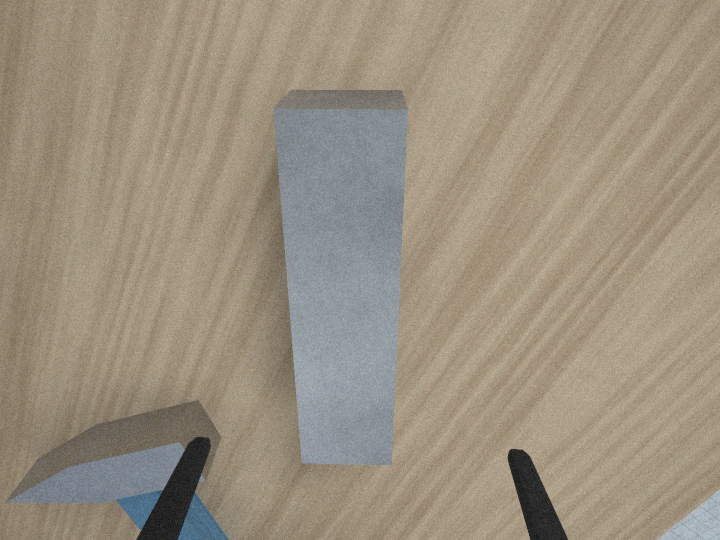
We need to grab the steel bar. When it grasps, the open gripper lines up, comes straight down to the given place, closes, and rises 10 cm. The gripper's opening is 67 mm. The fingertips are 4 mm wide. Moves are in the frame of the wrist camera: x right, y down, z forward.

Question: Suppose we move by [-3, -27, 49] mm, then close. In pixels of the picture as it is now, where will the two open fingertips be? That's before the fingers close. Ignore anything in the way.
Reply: [247, 306] and [454, 313]

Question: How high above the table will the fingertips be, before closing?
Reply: 24 mm

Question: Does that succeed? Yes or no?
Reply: Yes
